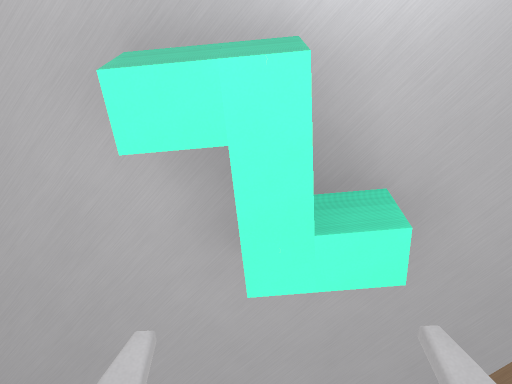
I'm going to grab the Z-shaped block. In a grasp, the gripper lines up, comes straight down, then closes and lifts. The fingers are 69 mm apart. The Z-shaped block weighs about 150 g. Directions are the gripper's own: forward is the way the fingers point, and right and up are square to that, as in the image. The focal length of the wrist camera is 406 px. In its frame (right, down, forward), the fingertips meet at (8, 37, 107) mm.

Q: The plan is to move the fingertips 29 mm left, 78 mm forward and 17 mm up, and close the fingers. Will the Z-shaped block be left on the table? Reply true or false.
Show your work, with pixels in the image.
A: Open fingertips: (117, 158) and (285, 157)
Their height above the table: 9 mm
Way in: a finger hits the Z-shaped block at (302, 178).
Answer: true
